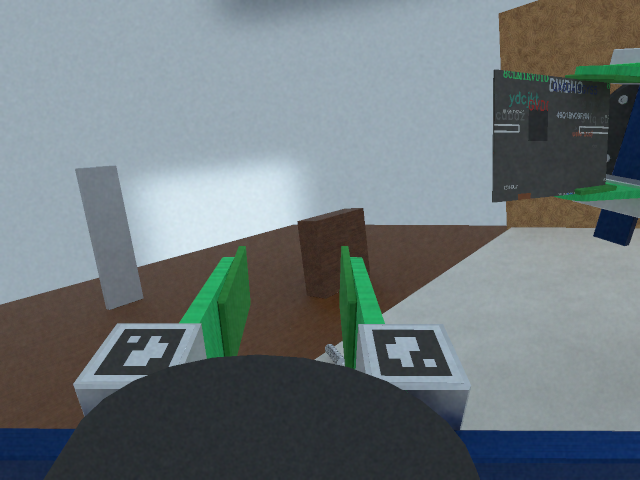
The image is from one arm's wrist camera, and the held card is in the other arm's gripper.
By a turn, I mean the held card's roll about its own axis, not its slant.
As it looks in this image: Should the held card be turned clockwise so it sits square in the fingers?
Yes
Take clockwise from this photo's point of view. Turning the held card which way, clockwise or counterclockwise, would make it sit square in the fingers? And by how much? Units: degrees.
14 deg clockwise
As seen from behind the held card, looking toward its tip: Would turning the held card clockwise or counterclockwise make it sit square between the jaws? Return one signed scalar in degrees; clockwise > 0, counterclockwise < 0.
-14
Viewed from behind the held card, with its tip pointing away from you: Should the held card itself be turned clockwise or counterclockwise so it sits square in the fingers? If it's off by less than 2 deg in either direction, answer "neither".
Counterclockwise
